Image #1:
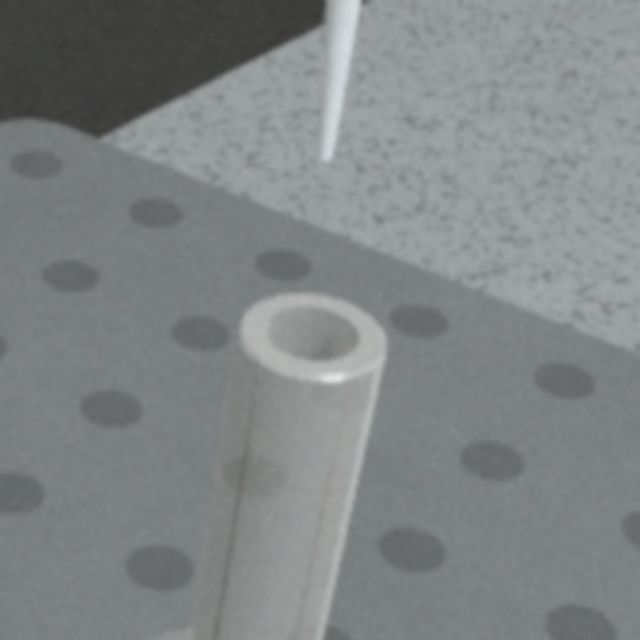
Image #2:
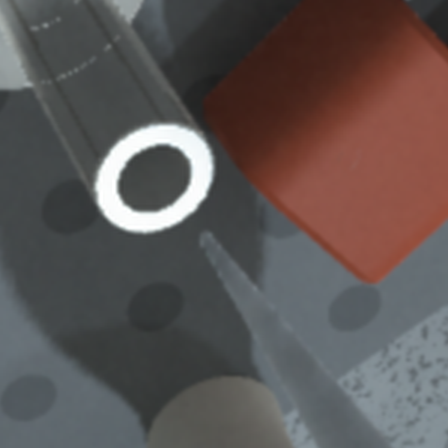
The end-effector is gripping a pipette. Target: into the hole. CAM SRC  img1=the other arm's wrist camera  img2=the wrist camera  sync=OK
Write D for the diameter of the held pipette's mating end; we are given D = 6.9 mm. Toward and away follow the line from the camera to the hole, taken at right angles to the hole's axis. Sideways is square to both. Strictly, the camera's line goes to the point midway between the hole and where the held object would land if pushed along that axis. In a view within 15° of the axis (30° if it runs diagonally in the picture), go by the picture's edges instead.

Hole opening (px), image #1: (312, 333)
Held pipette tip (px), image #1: (324, 157)
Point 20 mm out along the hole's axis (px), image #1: (345, 153)
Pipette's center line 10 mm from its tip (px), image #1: (336, 53)
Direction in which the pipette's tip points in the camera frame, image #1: [0.00, 0.76, 0.65]
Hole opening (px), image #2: (154, 179)
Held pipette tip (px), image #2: (204, 237)
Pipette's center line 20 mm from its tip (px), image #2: (269, 329)
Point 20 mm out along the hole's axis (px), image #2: (211, 272)
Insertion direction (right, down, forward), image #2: [-0.27, -0.65, 0.71]
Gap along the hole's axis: 18 mm
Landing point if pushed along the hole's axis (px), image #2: (154, 155)
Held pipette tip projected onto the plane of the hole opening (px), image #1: (296, 315)
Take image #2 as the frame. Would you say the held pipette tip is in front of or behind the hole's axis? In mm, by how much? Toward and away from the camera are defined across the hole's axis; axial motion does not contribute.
3 mm in front
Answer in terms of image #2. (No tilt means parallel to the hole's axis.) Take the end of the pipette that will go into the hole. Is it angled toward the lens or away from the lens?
Away from the lens
